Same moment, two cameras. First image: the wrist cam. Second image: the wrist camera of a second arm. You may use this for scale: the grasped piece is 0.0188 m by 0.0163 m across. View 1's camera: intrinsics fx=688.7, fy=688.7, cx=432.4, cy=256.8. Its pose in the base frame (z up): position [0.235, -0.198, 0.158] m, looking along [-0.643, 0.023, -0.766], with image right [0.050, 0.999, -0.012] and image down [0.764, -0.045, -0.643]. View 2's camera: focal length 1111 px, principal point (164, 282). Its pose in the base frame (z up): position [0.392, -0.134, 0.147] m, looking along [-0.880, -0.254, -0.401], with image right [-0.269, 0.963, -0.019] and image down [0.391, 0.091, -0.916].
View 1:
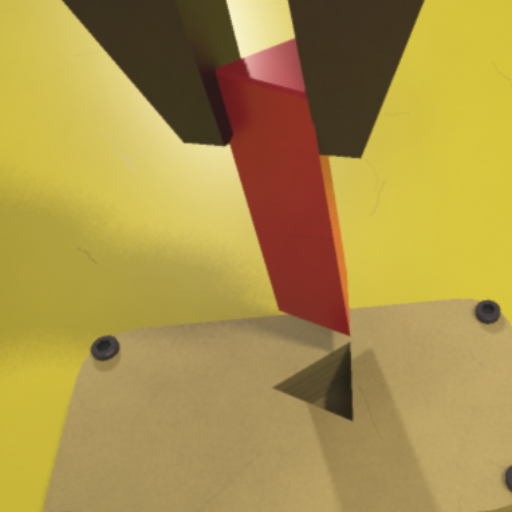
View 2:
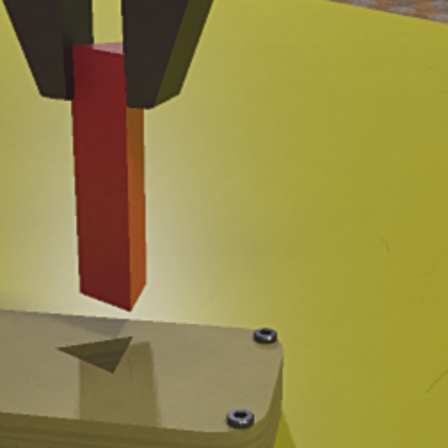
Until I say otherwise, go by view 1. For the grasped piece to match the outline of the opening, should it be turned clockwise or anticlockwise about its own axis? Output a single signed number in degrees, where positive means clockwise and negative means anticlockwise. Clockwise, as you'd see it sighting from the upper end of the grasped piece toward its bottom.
+1

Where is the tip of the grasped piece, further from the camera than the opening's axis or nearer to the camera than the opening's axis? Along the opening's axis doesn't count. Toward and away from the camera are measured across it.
further

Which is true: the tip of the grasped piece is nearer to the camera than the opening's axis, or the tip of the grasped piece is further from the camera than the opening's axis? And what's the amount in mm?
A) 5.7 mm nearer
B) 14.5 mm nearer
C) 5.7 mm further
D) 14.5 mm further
D

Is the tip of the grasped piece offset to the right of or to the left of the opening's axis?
right

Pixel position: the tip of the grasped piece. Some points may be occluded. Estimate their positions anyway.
(325, 307)

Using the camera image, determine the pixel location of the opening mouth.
(325, 382)

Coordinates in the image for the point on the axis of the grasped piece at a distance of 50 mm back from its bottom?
(291, 142)

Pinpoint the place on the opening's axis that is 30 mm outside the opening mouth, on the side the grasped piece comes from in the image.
(305, 305)

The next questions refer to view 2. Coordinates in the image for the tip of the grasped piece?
(119, 298)

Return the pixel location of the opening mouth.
(100, 352)

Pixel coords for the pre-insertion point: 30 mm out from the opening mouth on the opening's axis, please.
(95, 243)

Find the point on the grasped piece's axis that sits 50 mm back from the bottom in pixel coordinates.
(113, 113)

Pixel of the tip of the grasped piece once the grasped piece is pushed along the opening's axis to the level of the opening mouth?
(120, 327)

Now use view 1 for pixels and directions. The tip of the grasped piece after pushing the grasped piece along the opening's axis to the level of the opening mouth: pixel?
(330, 328)

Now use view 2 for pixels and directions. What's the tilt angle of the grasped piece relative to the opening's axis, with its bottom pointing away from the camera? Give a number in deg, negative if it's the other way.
0

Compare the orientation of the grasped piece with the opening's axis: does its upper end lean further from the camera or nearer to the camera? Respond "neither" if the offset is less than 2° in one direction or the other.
neither
